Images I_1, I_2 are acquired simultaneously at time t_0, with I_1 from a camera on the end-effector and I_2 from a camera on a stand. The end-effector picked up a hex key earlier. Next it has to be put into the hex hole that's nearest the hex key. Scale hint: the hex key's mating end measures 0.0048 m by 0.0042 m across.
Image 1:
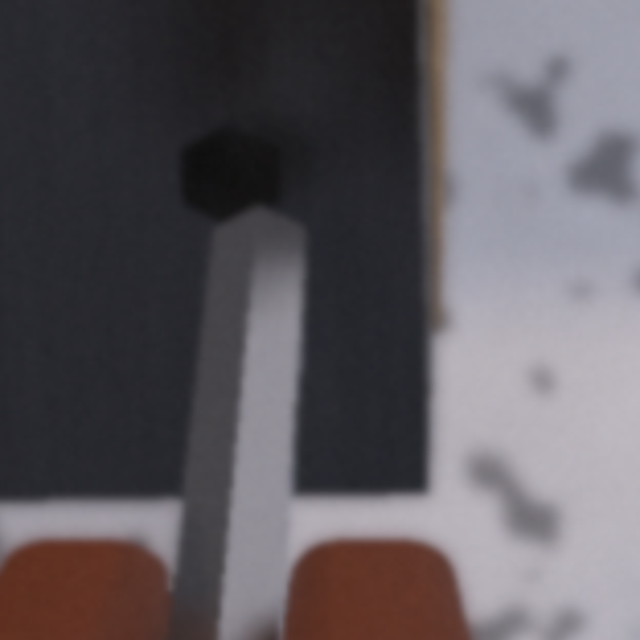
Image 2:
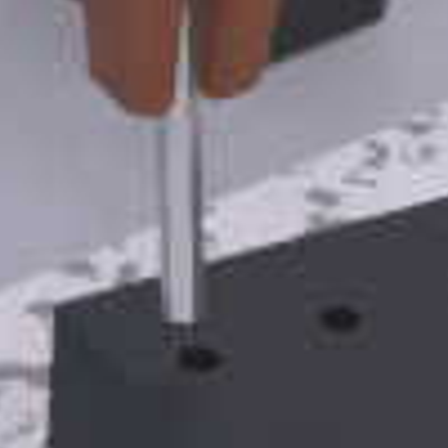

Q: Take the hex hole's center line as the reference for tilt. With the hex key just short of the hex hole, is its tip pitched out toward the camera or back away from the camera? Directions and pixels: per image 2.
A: Out toward the camera
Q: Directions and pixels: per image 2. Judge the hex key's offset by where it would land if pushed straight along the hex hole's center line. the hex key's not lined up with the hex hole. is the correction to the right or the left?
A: to the right
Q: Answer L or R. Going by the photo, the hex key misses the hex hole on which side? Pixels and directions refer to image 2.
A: L
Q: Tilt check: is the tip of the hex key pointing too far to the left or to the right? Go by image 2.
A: right
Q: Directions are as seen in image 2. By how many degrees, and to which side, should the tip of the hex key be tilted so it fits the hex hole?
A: 5° to the left
